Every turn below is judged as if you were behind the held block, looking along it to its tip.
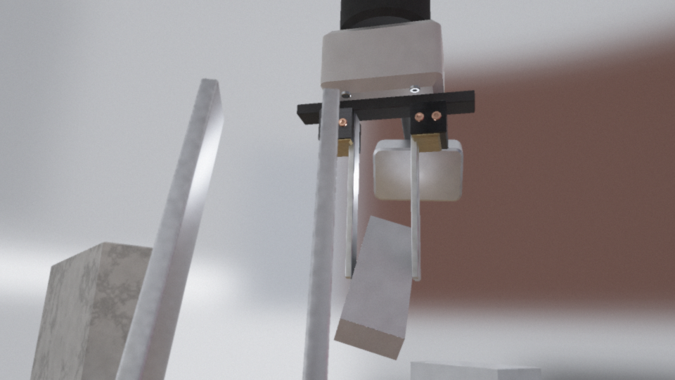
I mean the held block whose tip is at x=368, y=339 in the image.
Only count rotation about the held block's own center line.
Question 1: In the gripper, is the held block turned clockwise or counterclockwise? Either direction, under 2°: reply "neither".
Counterclockwise
